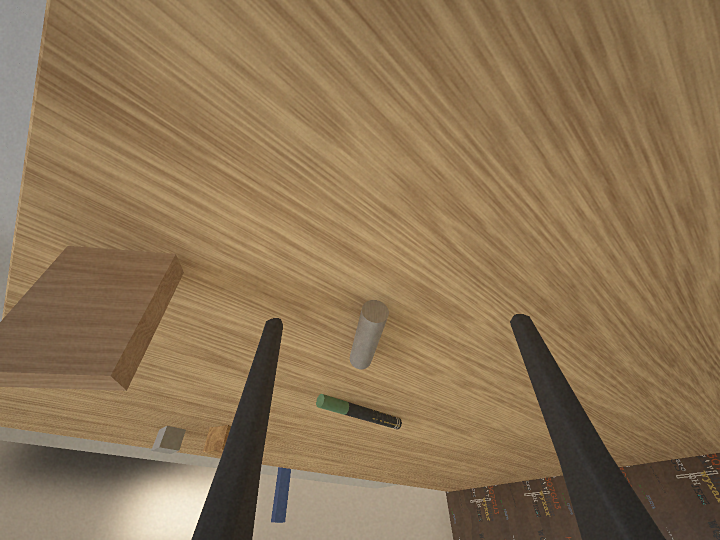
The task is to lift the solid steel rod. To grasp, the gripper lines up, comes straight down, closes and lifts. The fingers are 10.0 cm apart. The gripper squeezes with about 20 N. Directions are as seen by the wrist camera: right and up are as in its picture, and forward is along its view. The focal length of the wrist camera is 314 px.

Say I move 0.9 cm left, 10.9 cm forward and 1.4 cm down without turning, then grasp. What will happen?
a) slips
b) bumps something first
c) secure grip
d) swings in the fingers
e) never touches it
c

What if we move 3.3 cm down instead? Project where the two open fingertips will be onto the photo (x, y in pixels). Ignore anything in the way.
[282, 397] and [511, 393]

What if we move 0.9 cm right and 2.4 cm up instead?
[302, 267] and [532, 263]

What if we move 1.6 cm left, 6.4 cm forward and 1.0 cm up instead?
[282, 289] and [438, 286]

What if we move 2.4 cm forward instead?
[293, 314] and [489, 311]
